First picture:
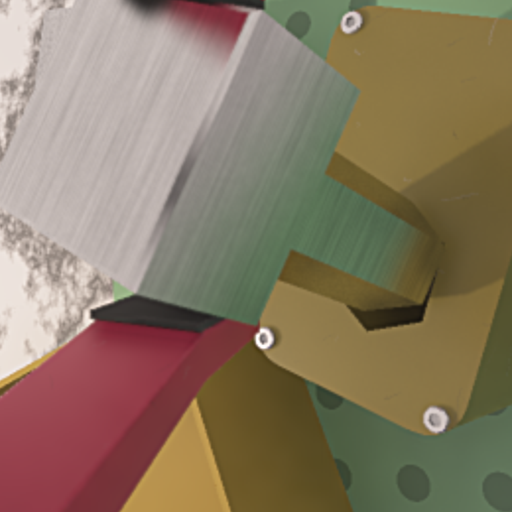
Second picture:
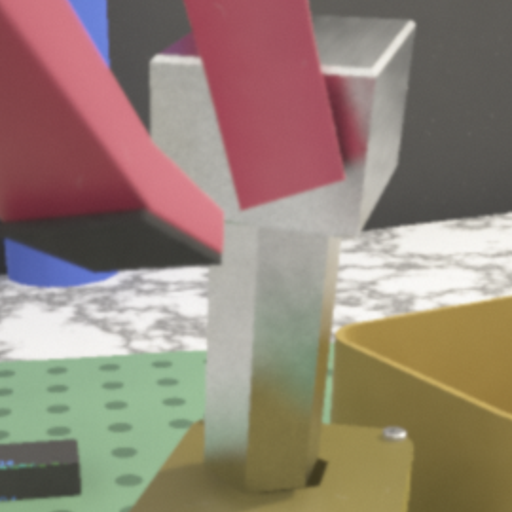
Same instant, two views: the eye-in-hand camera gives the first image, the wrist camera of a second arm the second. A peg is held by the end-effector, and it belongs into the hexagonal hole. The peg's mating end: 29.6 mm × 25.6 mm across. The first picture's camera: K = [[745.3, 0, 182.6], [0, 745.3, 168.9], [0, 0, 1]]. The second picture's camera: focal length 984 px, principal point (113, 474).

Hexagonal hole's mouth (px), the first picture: (382, 275)
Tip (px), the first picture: (388, 256)
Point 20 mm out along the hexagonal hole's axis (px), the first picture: (345, 274)
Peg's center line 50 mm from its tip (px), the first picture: (279, 202)
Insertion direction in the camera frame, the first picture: [0.63, 0.12, 0.76]
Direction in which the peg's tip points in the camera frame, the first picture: [0.63, 0.30, 0.72]
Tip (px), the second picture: (261, 460)
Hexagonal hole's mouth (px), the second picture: (273, 468)
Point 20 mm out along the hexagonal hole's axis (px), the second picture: (275, 395)
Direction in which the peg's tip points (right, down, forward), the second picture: [0.04, 0.81, 0.59]
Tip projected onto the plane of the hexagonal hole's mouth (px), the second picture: (261, 476)
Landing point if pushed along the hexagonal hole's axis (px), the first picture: (395, 256)
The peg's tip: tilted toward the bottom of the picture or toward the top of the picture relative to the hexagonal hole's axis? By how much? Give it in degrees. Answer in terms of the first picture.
Down, 10.6°
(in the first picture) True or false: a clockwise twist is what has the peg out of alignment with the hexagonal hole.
True
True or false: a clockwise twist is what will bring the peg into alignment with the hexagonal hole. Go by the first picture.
False
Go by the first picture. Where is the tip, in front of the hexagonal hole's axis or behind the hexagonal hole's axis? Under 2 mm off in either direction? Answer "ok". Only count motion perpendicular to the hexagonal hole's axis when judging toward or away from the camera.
In front
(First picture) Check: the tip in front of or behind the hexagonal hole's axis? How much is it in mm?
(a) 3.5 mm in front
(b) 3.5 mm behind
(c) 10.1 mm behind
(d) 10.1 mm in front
a
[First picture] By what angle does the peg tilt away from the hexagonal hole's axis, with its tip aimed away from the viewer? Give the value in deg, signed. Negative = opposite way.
-1.1
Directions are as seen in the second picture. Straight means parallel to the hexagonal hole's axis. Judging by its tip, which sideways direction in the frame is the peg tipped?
Left
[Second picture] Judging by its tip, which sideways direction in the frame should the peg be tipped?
Right
